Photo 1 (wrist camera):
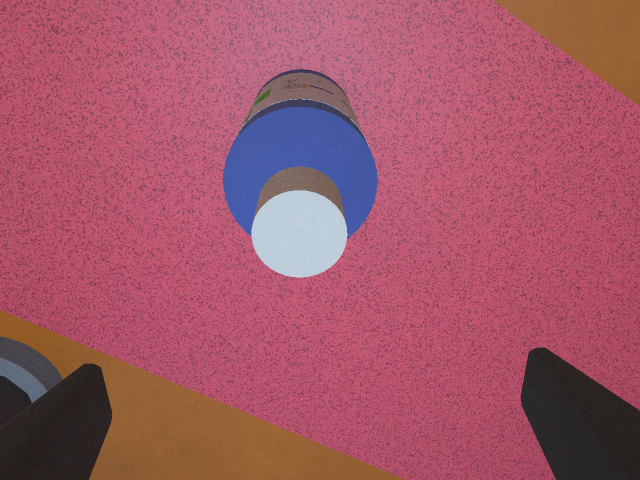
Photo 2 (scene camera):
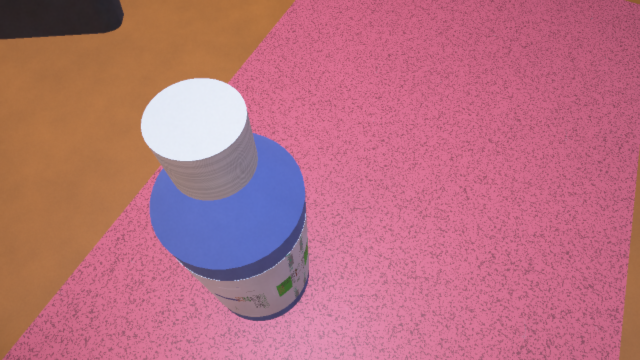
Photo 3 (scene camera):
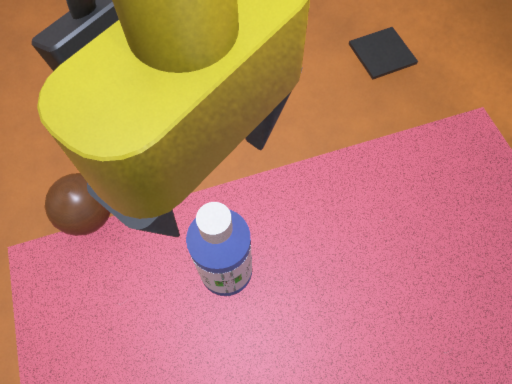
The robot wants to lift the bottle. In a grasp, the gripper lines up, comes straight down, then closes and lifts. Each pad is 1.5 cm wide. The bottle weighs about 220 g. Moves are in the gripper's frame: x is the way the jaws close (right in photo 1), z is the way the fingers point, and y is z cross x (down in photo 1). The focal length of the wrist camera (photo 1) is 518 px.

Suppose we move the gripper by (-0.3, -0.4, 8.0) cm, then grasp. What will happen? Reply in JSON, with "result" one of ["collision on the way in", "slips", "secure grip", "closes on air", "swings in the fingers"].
{"result": "secure grip"}

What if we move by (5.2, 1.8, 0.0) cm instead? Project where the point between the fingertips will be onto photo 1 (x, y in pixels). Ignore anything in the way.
(564, 442)
